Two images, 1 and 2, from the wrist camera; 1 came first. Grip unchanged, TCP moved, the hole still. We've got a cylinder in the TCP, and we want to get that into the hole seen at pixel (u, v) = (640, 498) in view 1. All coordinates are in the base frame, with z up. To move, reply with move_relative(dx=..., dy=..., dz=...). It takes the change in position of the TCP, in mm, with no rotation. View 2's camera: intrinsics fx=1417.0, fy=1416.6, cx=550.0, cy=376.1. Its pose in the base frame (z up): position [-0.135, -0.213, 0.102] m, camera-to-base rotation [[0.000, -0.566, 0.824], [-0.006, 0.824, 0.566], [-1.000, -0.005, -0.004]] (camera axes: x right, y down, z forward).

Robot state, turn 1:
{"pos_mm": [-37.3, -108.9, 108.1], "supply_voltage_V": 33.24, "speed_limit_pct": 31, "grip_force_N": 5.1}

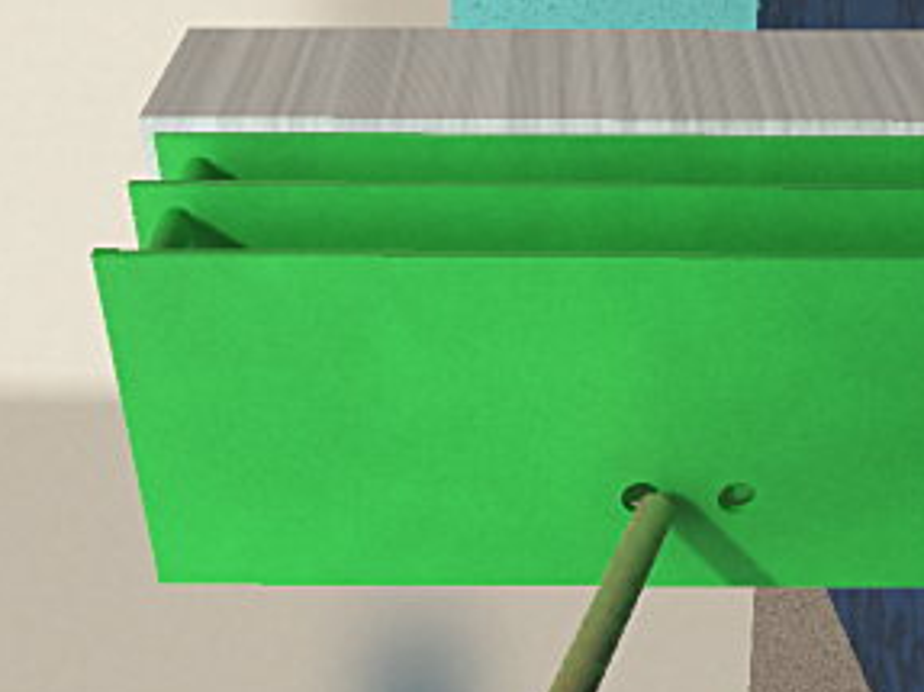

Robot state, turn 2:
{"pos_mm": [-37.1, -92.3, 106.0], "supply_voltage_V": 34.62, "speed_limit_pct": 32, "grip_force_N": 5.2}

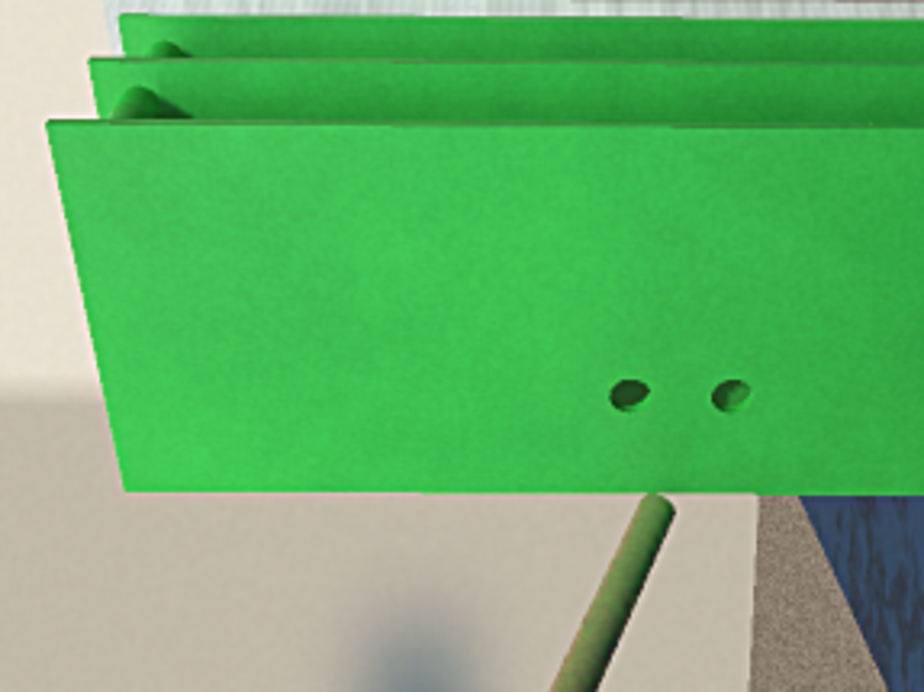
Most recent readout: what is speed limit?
32%

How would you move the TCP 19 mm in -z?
move_relative(dx=0.0, dy=0.0, dz=-19.0)

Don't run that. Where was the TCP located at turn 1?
[-37.3, -108.9, 108.1]
